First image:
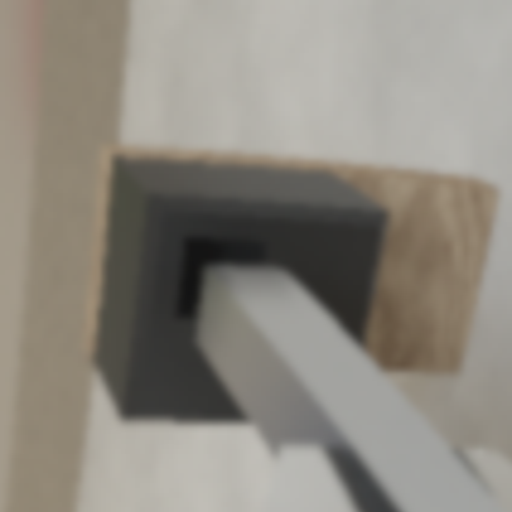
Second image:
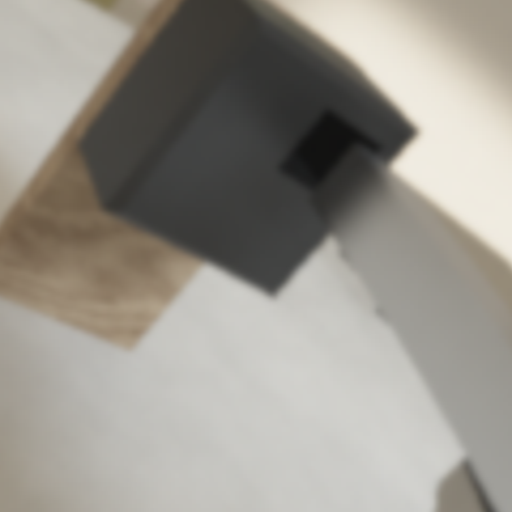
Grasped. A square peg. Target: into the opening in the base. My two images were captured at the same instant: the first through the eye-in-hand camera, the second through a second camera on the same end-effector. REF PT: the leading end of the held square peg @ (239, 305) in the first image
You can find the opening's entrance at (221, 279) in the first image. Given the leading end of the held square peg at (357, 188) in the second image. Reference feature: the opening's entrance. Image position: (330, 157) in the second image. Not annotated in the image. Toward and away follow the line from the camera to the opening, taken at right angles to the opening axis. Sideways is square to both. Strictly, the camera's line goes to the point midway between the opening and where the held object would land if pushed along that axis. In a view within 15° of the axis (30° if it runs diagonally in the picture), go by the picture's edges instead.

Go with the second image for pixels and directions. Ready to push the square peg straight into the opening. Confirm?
Yes. It's lined up and straight, so push it straight in.
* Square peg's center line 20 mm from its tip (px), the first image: (294, 372)
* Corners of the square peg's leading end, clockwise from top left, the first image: (206, 265), (282, 269), (270, 344), (196, 341)
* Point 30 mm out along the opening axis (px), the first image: (299, 374)
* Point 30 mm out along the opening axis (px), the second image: (419, 280)
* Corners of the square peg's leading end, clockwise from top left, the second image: (356, 142), (406, 178), (358, 232), (307, 199)
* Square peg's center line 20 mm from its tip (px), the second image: (420, 274)
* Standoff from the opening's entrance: 9 mm
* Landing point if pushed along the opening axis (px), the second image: (332, 155)
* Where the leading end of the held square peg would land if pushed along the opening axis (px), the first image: (217, 279)
